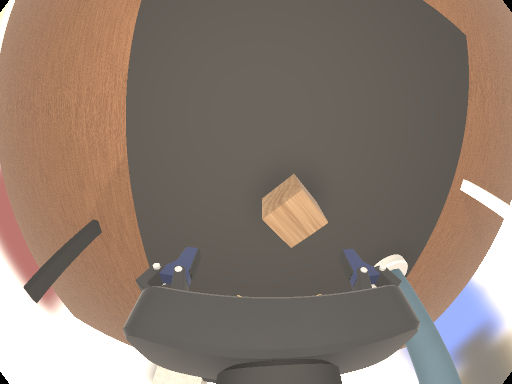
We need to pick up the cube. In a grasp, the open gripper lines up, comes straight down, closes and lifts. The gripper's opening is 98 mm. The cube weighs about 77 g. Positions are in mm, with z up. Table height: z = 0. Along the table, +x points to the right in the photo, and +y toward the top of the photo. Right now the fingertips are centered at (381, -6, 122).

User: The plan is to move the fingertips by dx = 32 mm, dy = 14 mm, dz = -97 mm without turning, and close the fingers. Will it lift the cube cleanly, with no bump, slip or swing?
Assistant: No.

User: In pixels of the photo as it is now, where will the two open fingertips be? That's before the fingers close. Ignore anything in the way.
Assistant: (252, 184) and (338, 186)
